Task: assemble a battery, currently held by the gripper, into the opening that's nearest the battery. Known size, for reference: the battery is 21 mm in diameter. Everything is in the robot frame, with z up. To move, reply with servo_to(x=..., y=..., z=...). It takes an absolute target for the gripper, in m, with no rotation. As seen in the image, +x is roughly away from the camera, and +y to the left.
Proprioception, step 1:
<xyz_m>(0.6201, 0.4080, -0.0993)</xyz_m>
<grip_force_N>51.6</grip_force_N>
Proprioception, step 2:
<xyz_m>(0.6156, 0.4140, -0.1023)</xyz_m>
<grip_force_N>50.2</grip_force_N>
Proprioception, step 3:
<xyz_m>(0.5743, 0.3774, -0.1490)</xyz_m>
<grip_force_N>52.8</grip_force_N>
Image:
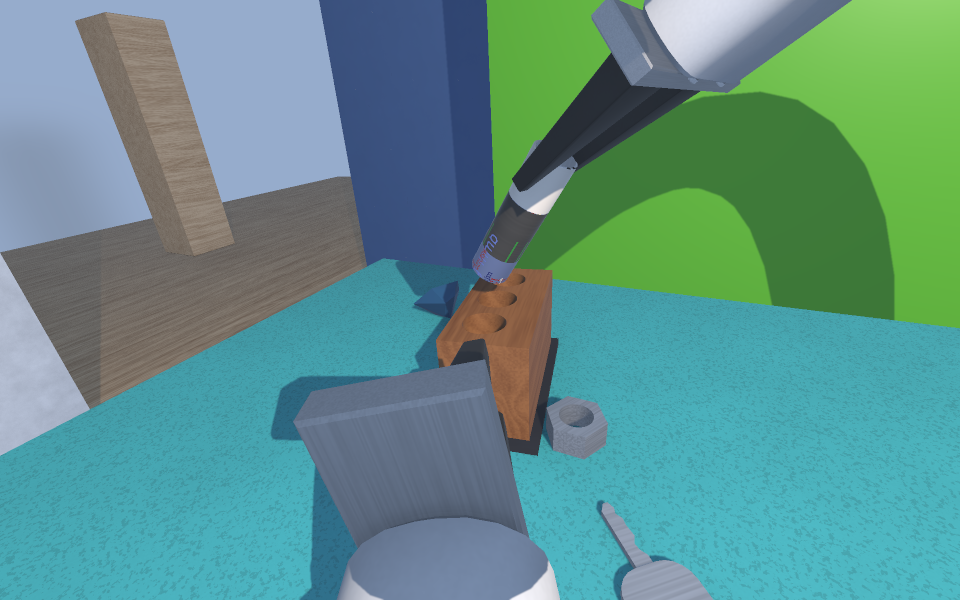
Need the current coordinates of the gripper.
(0.5743, 0.3774, -0.1490)
